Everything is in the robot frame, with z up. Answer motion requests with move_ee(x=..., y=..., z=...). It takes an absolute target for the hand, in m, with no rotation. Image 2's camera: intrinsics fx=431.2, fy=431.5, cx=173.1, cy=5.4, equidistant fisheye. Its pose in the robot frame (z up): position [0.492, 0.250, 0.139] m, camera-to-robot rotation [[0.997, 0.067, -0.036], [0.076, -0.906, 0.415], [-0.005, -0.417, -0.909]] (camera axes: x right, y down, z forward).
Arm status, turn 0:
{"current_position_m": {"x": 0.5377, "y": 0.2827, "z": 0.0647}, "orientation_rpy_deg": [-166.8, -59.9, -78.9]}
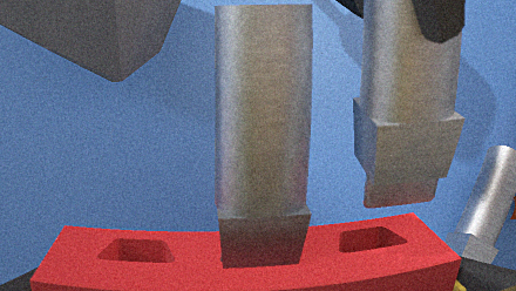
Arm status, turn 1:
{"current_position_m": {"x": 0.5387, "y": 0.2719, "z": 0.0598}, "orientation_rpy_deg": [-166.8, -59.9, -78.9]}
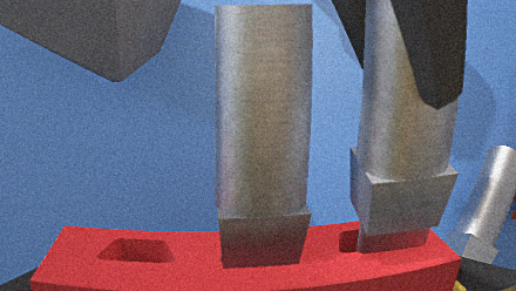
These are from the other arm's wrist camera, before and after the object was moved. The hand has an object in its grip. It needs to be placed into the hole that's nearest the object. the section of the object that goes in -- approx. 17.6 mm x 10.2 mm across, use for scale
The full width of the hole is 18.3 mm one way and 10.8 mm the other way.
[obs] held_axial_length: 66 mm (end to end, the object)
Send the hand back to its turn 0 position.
move_ee(x=0.5377, y=0.2827, z=0.0647)
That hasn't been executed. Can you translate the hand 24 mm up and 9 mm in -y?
move_ee(x=0.5387, y=0.2629, z=0.0838)
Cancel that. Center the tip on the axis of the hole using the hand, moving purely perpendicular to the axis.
move_ee(x=0.5365, y=0.2741, z=0.0544)
